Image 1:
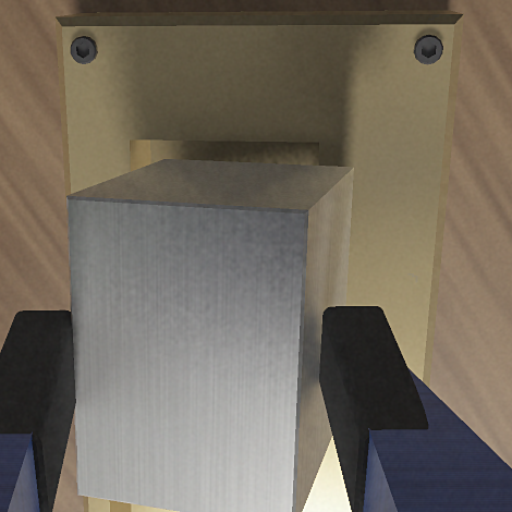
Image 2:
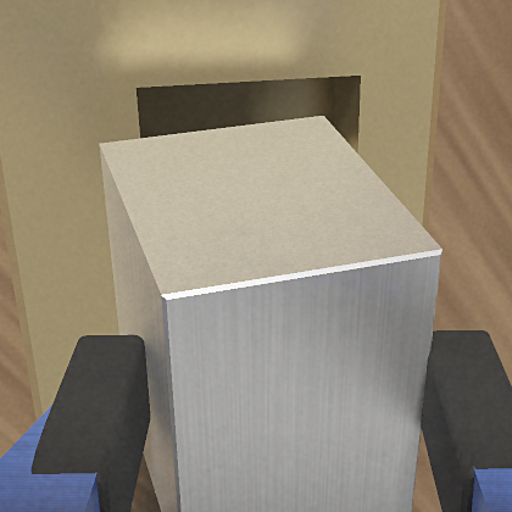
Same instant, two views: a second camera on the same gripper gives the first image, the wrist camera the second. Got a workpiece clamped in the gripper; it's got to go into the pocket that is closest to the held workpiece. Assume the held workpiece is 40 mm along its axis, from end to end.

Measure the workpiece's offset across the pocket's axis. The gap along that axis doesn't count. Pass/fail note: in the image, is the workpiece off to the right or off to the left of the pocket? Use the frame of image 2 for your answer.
Off to the left
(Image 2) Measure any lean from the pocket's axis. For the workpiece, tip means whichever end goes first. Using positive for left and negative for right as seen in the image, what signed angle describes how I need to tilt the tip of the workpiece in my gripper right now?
-9°
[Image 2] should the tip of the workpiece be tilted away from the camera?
yes
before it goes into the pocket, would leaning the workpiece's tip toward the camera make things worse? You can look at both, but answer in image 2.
yes
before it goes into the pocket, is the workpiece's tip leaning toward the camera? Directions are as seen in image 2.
yes
